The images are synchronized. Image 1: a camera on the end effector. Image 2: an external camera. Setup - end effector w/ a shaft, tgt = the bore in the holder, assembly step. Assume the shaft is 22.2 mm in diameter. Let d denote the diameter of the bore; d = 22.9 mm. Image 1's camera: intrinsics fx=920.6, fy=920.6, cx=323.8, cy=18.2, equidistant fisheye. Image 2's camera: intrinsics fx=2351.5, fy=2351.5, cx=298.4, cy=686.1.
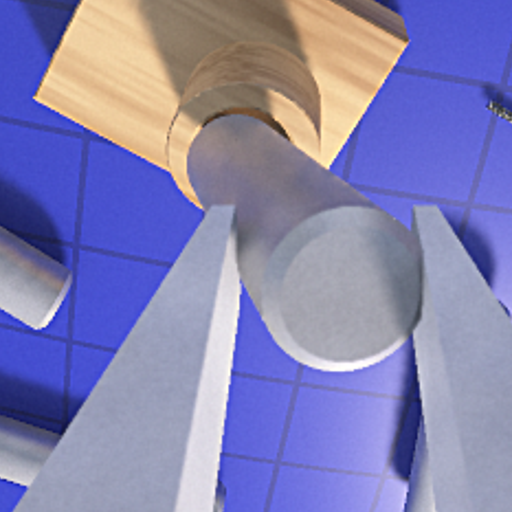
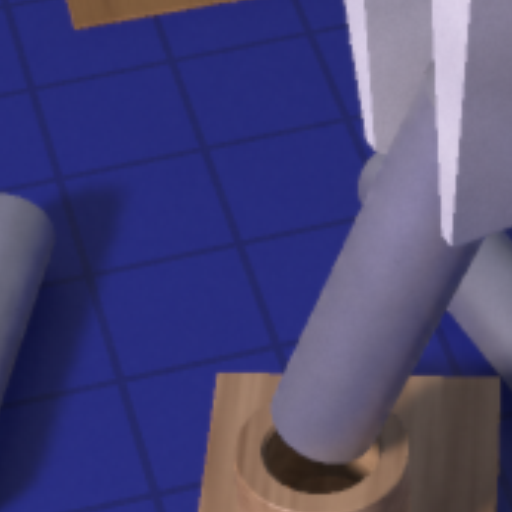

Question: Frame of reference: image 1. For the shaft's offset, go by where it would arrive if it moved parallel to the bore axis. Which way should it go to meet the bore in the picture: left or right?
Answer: Right
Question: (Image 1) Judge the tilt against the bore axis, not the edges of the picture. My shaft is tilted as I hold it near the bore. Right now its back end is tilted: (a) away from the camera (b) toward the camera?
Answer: b
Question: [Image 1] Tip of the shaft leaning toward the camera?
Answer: No
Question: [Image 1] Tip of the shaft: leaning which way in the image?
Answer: Left
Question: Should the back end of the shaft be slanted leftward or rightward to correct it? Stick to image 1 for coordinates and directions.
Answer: It should be slanted leftward.
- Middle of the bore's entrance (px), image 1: (242, 155)
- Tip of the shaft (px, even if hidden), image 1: (234, 162)
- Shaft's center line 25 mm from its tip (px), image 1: (253, 184)
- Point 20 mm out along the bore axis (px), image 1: (235, 195)
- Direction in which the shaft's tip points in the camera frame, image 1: [-0.25, -0.02, 0.97]
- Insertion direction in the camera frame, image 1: [0.00, -0.29, 0.96]
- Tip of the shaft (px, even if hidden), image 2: (321, 423)
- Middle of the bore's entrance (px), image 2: (321, 449)
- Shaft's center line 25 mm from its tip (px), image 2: (360, 346)
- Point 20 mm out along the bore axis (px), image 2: (317, 377)
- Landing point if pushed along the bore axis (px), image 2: (322, 443)
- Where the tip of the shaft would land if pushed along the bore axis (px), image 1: (236, 151)
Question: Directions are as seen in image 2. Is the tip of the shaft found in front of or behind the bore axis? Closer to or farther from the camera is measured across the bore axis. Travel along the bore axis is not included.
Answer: Behind
